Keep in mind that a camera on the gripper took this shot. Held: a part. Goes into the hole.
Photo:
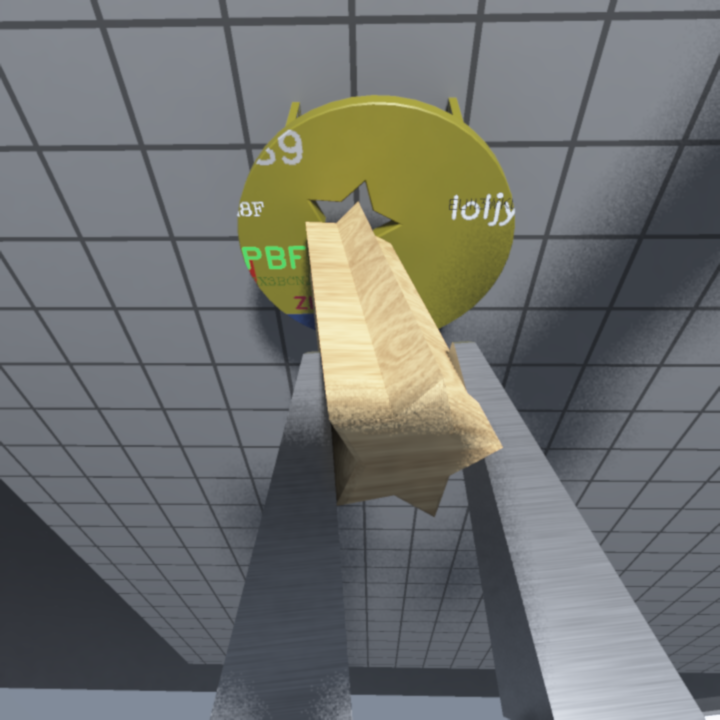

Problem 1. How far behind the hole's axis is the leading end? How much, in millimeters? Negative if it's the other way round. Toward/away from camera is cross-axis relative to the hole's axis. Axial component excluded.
4.4
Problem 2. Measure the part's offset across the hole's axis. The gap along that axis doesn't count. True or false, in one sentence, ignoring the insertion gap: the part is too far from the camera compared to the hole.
True, it is too far from the camera.
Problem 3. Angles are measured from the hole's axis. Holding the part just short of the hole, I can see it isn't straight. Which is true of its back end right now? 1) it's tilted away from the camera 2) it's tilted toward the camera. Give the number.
2
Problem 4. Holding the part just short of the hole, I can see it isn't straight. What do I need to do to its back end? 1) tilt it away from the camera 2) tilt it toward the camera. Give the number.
1
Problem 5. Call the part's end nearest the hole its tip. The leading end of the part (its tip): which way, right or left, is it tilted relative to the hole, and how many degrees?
Left, 7.0°
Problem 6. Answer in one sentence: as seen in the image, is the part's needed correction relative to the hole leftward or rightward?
Its needed correction is rightward.
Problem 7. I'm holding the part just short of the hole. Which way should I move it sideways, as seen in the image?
Right.
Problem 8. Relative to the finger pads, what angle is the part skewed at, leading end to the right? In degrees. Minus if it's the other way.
-1.5
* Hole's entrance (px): (351, 225)
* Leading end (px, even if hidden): (344, 245)
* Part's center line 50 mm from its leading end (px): (363, 304)
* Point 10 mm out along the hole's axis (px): (350, 241)
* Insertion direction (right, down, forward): [0.02, -0.73, 0.68]
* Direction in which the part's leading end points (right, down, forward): [-0.12, -0.51, 0.85]
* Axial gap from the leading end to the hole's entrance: 6.1 mm
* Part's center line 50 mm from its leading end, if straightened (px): (338, 346)
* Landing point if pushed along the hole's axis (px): (345, 236)
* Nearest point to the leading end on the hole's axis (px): (350, 235)
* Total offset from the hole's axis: 4.7 mm
